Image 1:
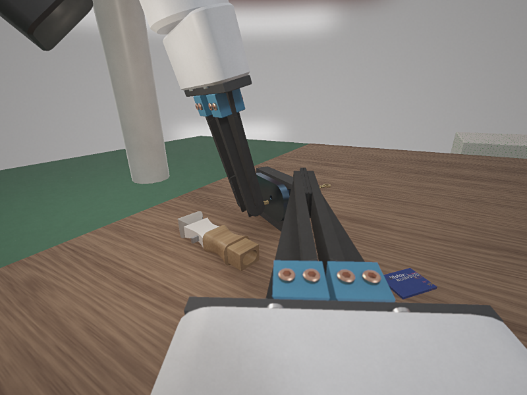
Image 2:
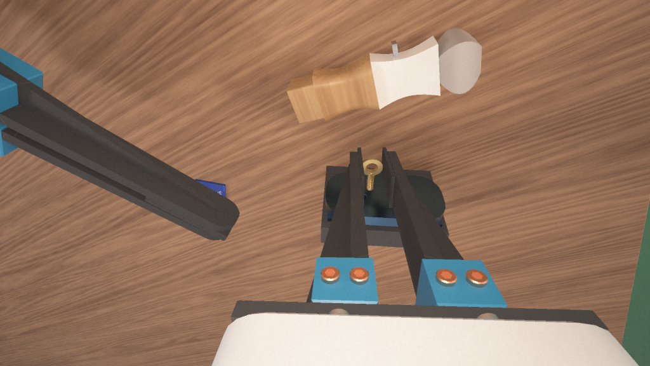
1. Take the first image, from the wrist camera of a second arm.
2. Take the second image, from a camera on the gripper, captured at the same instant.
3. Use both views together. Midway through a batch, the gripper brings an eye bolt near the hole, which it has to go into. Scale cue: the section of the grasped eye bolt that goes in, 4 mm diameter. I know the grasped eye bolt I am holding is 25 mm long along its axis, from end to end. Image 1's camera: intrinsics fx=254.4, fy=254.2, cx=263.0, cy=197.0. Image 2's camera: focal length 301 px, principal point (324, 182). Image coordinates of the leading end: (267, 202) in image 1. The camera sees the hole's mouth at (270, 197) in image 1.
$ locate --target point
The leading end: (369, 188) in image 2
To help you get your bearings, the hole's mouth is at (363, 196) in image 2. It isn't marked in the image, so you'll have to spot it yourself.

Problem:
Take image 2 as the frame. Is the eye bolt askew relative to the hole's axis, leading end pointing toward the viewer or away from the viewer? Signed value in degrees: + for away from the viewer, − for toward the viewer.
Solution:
+3
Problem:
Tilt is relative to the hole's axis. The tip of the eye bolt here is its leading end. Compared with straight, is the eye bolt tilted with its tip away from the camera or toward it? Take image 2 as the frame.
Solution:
It's tilted with its tip away from the camera.
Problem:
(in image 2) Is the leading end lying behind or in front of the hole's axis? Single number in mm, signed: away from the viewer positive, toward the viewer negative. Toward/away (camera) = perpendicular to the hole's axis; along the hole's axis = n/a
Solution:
+7.1
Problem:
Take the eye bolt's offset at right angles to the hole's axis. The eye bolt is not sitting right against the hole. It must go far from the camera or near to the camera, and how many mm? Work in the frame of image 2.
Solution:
Near to the camera, by 7.1 mm.
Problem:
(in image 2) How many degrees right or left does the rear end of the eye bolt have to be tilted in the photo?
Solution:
3° right.
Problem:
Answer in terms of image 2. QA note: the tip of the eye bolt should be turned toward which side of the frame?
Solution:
Left
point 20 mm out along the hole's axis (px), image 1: (253, 201)
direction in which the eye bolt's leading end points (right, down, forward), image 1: [0.85, -0.16, 0.51]
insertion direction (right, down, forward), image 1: [0.88, -0.19, 0.45]
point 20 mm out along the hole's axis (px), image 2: (366, 172)
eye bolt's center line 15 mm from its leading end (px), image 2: (371, 171)
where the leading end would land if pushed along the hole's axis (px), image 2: (369, 189)
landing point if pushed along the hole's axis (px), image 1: (268, 201)
